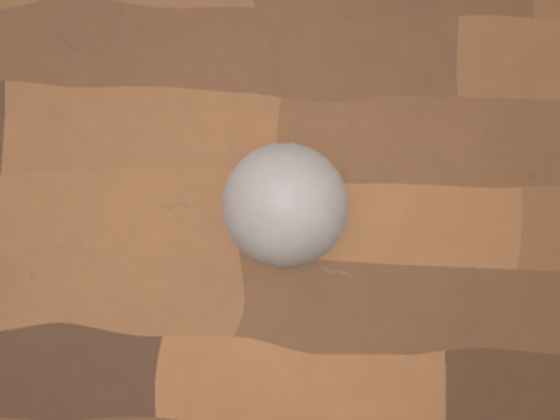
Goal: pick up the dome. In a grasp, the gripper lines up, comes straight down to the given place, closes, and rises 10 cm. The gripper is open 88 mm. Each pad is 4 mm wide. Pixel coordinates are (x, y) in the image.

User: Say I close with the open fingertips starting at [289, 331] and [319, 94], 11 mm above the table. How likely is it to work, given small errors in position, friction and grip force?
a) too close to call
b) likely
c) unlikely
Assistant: a
